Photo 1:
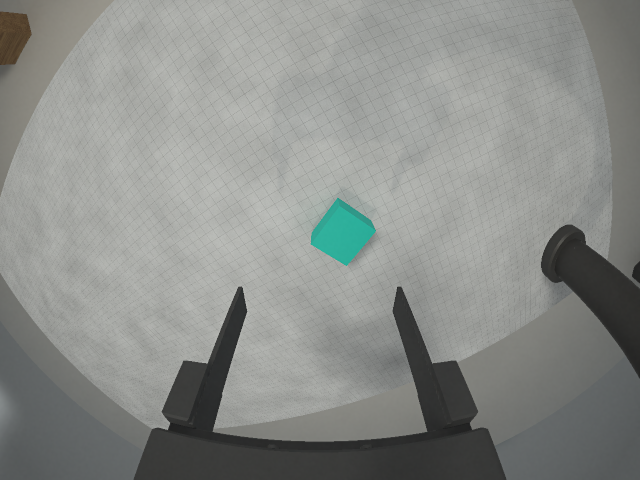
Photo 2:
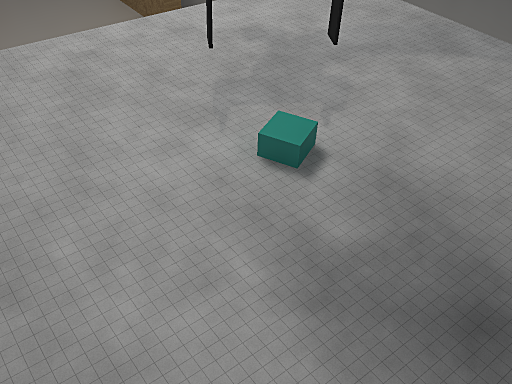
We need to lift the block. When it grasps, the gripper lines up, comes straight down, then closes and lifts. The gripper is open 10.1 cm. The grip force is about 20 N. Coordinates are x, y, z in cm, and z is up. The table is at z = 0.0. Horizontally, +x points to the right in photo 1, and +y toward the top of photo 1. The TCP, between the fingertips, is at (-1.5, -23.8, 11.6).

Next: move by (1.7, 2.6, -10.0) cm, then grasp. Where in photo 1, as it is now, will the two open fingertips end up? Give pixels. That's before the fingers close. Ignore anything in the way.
(284, 211) and (390, 212)

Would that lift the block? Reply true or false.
false

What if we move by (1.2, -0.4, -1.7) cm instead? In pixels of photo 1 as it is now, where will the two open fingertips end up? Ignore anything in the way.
(267, 289) and (404, 288)

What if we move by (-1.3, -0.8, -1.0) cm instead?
(233, 299) and (372, 300)
